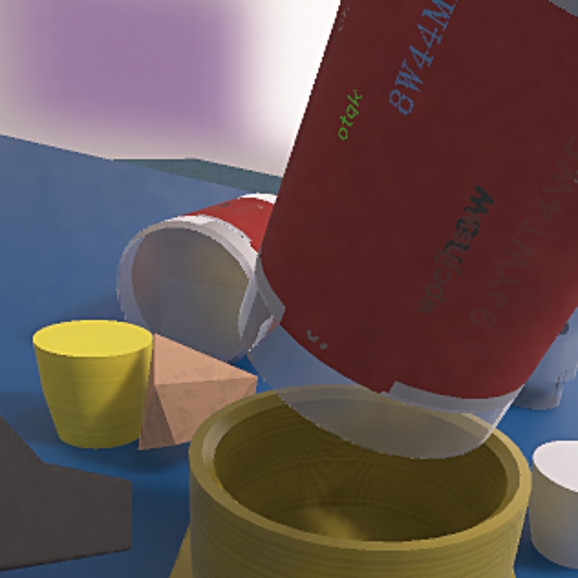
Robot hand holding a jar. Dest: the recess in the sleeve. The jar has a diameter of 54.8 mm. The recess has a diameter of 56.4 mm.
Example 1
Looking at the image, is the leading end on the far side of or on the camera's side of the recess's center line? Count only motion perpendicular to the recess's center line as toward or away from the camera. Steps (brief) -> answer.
Leading end at (371, 365), recess at (365, 450)
Gap along the axis ≈ 12.8 mm
Pushed straight in, it lands at (365, 423)
Its miss has a component of 27.0 px away from the camera
Scale that way ≈ 2.23 px/mm
Offset = 27.0 / 2.23 = 12.1 mm
Answer: far side
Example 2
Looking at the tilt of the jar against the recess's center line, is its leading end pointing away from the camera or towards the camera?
away
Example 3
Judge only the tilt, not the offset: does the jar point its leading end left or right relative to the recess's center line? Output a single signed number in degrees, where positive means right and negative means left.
-17
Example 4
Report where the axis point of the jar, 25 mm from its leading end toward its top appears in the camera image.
(423, 259)
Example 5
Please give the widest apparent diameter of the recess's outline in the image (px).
296 px
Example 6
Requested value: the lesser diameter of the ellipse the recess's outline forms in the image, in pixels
140 px
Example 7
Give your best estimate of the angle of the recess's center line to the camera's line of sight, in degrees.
62°
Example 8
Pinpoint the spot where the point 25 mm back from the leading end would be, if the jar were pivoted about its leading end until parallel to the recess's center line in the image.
(385, 239)
